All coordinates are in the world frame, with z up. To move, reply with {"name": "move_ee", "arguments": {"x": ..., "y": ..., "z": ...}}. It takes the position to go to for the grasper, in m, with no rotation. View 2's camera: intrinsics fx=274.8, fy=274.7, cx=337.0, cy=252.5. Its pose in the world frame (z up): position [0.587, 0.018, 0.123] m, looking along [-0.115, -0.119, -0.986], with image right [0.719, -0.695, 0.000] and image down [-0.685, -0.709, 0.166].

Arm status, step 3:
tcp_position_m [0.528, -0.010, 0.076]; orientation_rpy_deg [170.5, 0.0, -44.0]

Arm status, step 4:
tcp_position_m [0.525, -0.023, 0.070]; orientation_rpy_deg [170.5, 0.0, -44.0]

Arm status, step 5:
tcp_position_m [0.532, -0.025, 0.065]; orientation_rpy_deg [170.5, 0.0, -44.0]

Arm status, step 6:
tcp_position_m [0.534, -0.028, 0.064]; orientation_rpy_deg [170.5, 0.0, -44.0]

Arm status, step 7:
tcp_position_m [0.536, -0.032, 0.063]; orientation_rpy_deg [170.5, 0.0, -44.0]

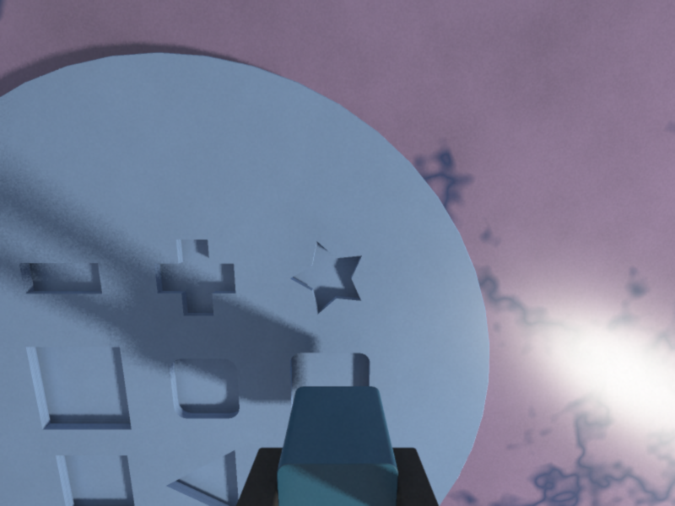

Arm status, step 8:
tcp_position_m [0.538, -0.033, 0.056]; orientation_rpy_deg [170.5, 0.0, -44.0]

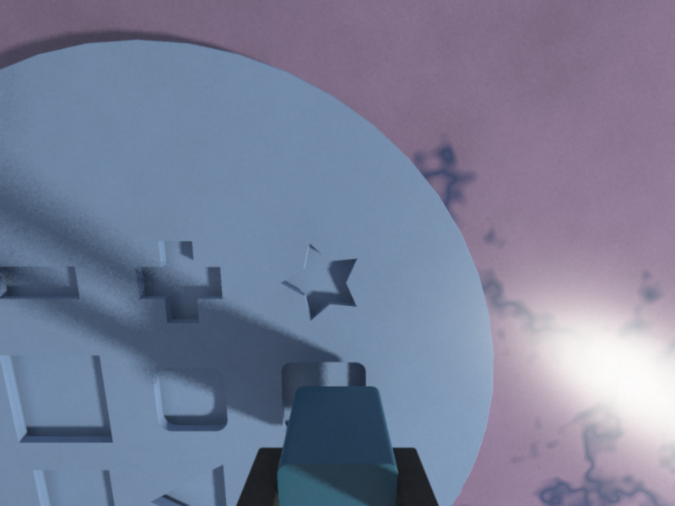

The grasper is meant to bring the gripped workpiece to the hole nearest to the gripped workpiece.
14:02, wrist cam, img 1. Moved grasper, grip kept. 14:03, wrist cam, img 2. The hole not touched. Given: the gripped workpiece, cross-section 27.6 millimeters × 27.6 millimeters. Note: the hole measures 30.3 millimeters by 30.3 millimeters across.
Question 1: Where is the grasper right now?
[0.538, -0.033, 0.056]
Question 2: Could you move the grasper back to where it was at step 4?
{"name": "move_ee", "arguments": {"x": 0.525, "y": -0.023, "z": 0.070}}
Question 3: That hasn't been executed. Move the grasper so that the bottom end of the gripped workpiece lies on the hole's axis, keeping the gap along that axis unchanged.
{"name": "move_ee", "arguments": {"x": 0.536, "y": -0.028, "z": 0.056}}
